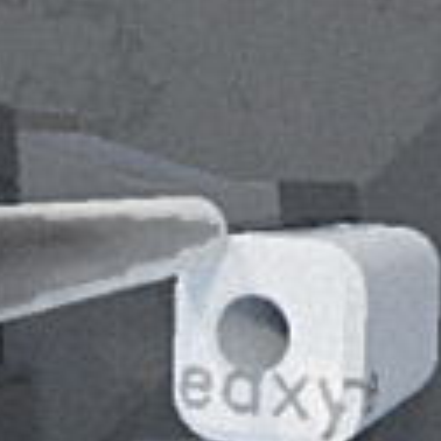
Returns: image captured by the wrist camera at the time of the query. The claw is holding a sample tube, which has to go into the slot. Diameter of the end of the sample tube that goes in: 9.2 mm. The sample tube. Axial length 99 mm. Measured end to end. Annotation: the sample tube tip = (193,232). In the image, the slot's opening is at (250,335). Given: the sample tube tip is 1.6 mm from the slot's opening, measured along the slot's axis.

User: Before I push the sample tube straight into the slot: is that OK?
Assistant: Not yet. Swing the sample tube's tail end 7° farther from the camera, pivoting on its tip. Shift the sample tube 14 mm down in the image and 4 mm closer to the camera. Then push it straight in.
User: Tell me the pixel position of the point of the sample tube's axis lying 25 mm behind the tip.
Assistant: (130,242)
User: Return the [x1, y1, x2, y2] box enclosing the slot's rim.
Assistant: [212, 294, 288, 375]
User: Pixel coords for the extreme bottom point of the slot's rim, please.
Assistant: (258,374)
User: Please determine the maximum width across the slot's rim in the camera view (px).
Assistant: 81
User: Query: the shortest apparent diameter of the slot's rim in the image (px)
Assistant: 75
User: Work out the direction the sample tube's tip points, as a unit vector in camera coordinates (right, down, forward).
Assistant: [0.22, -0.03, 0.97]
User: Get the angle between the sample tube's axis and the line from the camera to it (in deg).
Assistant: 16
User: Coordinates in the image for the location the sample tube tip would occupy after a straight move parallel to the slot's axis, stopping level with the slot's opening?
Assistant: (198,232)
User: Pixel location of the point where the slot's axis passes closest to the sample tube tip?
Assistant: (246,336)
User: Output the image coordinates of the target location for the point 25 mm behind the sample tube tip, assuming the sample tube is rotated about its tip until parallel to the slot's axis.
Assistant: (104,242)
